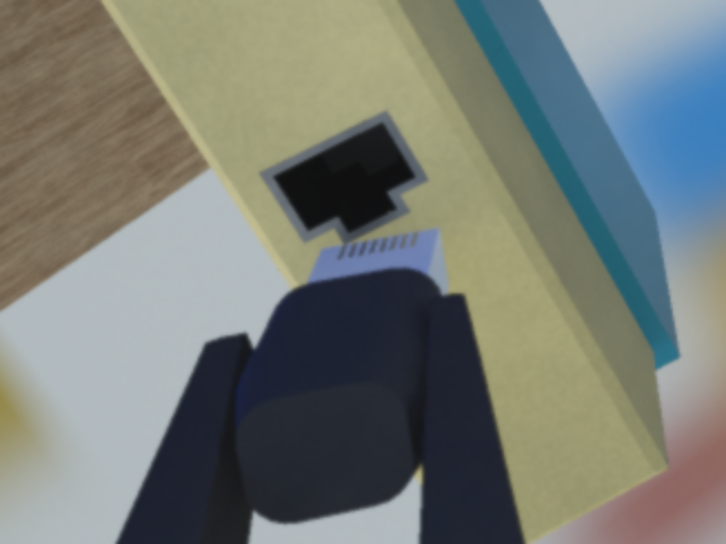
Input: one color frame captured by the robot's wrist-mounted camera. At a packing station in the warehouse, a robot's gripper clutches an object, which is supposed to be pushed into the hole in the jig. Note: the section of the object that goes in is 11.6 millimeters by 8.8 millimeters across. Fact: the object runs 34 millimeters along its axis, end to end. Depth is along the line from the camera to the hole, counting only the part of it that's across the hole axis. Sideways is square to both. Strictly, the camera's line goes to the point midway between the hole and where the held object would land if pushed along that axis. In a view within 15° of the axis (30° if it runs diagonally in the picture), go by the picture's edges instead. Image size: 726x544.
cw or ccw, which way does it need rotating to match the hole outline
ccw
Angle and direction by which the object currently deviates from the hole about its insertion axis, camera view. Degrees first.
19° clockwise
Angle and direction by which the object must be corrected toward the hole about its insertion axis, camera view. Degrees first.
19° counterclockwise
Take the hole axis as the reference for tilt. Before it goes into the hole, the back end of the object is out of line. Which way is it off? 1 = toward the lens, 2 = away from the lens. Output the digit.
1
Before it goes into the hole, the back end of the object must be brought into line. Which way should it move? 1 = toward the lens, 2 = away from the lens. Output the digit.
2
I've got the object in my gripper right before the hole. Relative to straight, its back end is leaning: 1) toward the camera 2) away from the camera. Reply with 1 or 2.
1
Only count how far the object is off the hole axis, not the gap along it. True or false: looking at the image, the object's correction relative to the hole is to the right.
False
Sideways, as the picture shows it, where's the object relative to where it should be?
Too far right
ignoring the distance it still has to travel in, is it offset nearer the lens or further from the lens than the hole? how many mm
further from the lens, 7.3 mm
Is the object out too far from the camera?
Yes
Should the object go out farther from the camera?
No
